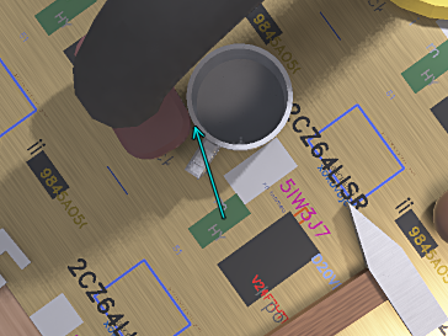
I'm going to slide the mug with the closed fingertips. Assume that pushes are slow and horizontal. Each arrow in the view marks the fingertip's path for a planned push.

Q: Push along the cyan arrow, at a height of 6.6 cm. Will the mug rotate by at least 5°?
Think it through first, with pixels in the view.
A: The push goes from [223, 217] to [195, 127].
In the view, it goes mostly up.
The center of mass is at [235, 107].
The push's line passes left of the center of mass.
Pushing up, left of the center of mass, turns it clockwise.
Answer: Yes
